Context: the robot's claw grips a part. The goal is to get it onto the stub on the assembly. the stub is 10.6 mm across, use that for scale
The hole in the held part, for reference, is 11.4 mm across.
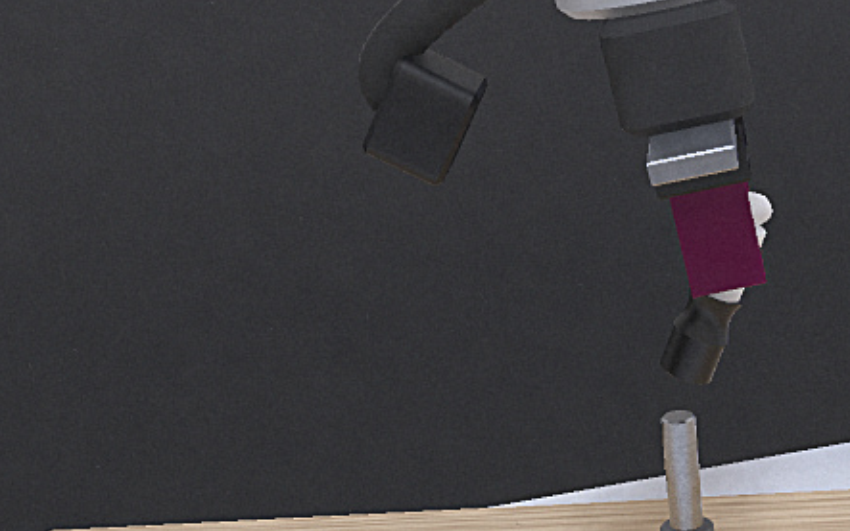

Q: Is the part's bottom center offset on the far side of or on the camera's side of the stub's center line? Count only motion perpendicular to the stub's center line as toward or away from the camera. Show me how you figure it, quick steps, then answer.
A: Bottom at (685, 371), stub at (678, 415)
Gap along the axis ≈ 15.6 mm
Pushed straight on, it lands at (688, 419)
Its miss has a component of 4.6 px towards the camera
Scale that way ≈ 1.19 px/mm
Offset = 4.6 / 1.19 = 3.9 mm
Answer: camera's side

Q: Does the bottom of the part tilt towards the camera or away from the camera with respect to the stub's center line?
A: away

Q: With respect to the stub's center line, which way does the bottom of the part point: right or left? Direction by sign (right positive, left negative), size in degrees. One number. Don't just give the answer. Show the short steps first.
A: Bottom at (685, 371)
50 mm back along its center line: (743, 222)
If it were straight, that would be at (672, 210)
The difference has a component of 69.9 px right
At about 3.44 px/mm, that's 69.9 / 3.44 = 20.3 mm
Its rear end leans asin(20.3 / 50) = 24° that way, so its bottom points left
Answer: -24

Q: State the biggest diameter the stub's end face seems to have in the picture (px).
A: 30

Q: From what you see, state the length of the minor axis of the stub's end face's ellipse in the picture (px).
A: 11

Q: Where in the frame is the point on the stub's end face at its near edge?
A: (678, 421)
